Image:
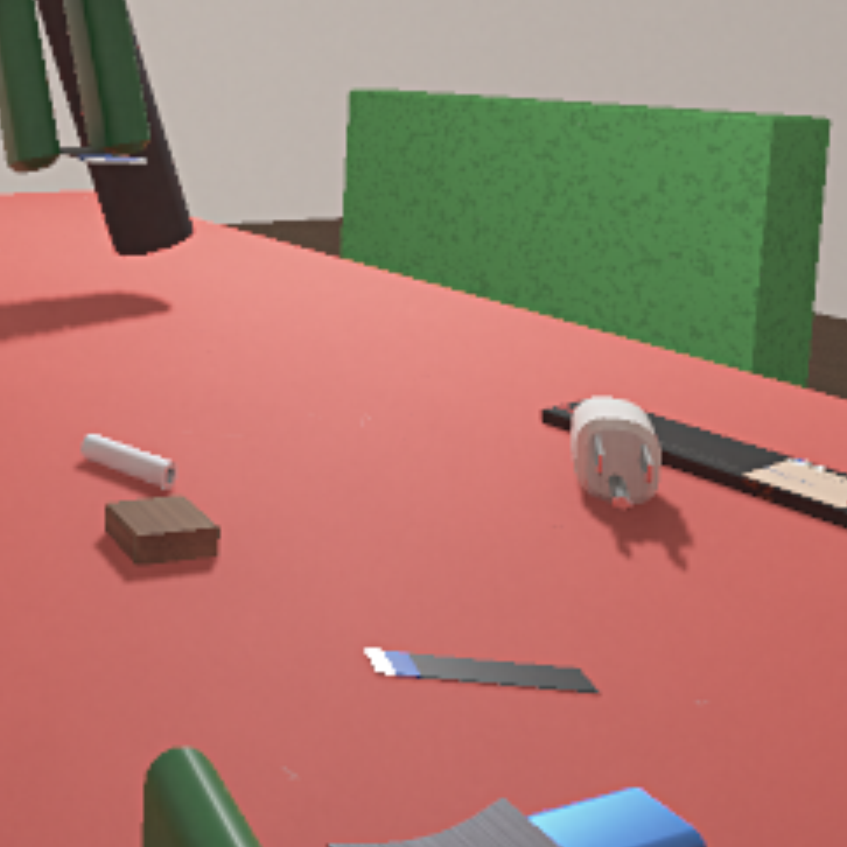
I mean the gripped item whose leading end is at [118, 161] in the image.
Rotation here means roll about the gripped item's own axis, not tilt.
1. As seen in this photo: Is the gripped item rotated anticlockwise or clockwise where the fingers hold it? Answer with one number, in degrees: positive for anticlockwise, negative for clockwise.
-10
